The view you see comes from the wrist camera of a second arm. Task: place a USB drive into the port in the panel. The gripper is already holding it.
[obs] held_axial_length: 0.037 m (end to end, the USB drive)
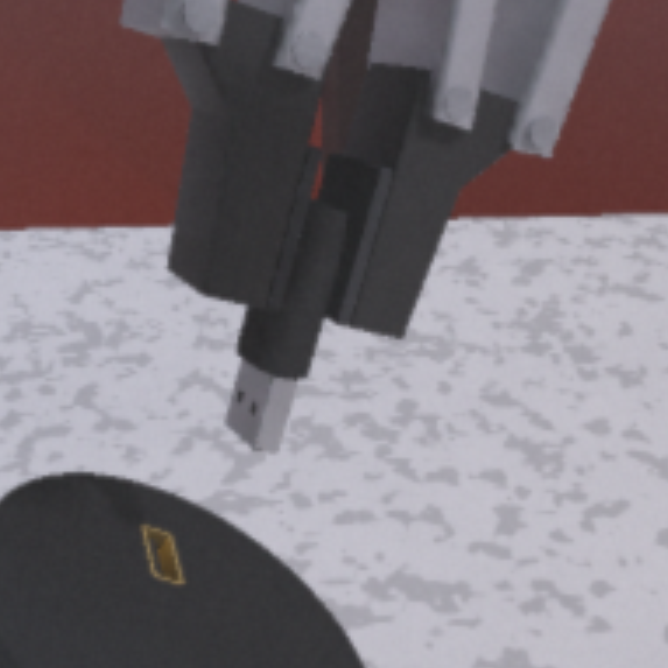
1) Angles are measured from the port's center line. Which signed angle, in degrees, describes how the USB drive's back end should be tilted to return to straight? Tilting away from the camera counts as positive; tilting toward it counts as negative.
-8°
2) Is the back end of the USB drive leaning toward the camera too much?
No
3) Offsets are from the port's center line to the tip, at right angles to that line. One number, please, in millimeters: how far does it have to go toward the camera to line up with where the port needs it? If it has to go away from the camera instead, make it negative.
-3.0 mm
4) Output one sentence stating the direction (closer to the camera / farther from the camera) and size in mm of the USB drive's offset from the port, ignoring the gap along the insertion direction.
The USB drive is 3.0 mm closer to the camera.
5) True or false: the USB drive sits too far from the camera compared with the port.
False
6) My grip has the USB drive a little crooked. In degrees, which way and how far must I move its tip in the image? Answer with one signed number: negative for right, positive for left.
19°
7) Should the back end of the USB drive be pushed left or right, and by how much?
Right, 19°
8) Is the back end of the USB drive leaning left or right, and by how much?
Left, 19°
